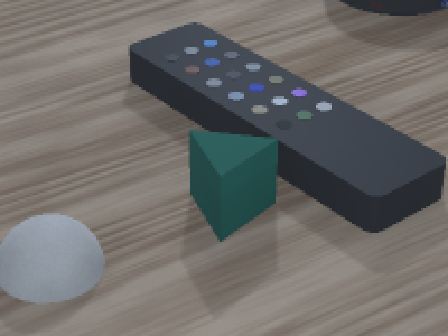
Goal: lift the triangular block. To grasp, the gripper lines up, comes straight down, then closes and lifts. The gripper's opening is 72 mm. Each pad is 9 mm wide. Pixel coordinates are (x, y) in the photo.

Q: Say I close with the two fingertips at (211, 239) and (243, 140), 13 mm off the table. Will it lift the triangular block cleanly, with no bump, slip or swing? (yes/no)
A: yes
